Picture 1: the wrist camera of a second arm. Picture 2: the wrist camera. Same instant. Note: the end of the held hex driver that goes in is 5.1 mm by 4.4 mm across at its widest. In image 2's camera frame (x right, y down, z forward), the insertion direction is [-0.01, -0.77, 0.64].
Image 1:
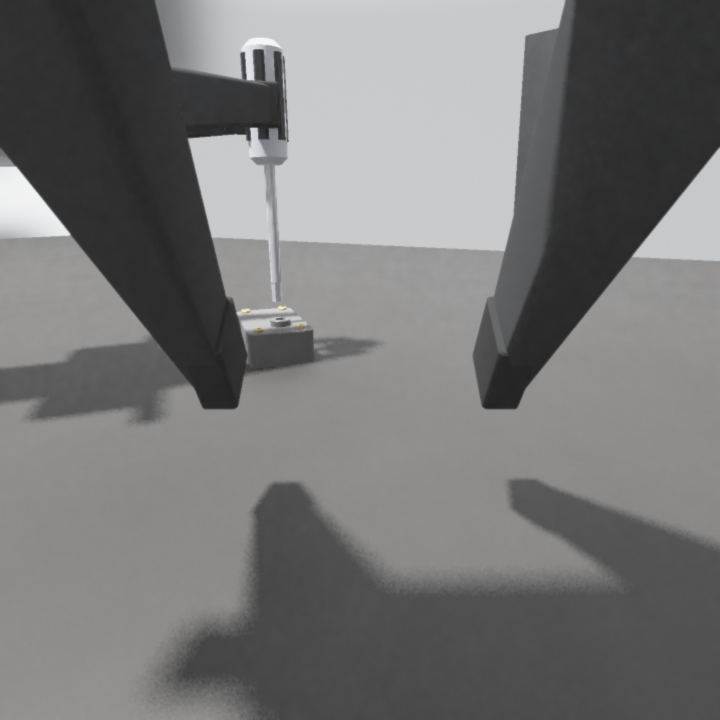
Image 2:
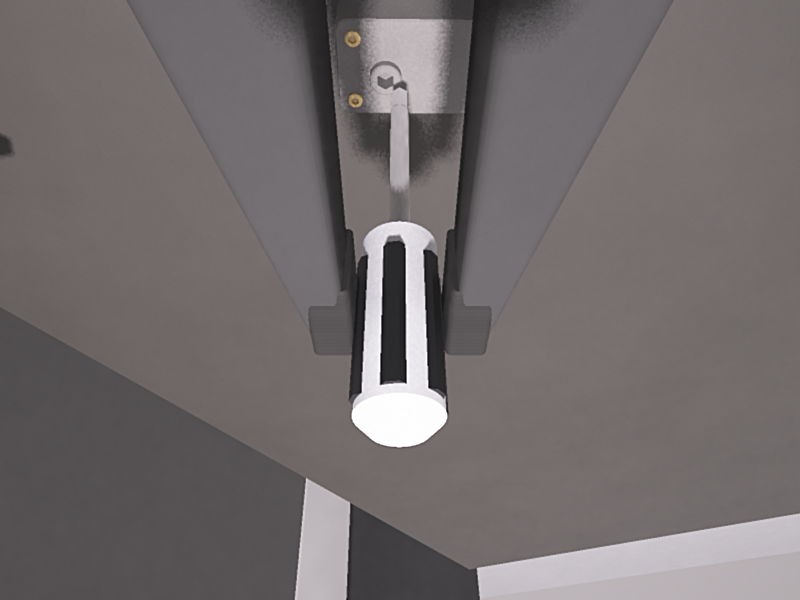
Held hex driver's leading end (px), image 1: (277, 301)
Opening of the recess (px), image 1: (280, 318)
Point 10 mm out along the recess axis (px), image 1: (279, 299)
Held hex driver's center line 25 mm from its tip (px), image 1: (274, 250)
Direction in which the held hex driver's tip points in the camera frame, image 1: [0.01, 0.95, 0.30]
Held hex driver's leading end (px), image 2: (399, 94)
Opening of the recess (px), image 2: (385, 81)
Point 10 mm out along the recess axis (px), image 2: (385, 98)
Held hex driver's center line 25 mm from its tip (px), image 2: (399, 142)
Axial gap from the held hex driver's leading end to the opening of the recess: 8 mm
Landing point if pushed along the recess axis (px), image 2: (399, 81)
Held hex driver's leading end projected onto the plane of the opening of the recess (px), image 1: (278, 317)
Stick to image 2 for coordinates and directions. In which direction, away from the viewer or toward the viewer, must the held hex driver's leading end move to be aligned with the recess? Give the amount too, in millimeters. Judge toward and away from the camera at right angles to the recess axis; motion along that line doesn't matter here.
0 mm
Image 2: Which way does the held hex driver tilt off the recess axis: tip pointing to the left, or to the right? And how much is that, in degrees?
Right, 1°
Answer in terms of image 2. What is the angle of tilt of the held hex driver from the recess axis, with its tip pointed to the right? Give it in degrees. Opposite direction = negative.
+1
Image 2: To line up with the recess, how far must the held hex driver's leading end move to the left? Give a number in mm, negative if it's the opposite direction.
+4
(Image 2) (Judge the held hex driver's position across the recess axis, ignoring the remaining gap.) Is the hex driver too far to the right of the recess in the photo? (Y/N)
Y
